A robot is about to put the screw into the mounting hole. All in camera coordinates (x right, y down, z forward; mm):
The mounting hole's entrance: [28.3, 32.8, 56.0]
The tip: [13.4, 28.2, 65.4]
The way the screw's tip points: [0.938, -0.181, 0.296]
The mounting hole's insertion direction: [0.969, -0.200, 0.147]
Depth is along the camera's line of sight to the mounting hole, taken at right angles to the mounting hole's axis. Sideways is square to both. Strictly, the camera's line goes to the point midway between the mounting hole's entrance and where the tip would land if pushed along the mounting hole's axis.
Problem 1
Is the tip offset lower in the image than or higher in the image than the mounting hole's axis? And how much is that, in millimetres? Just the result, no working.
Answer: Higher, 12 mm

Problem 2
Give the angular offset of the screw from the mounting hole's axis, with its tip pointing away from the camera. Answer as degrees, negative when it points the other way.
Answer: +8

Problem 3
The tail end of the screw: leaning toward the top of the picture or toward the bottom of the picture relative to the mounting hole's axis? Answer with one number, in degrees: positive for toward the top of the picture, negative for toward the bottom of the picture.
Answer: -4

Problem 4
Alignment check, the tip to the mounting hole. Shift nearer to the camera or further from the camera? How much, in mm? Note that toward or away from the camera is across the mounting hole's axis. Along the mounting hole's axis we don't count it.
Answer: Nearer, 6 mm
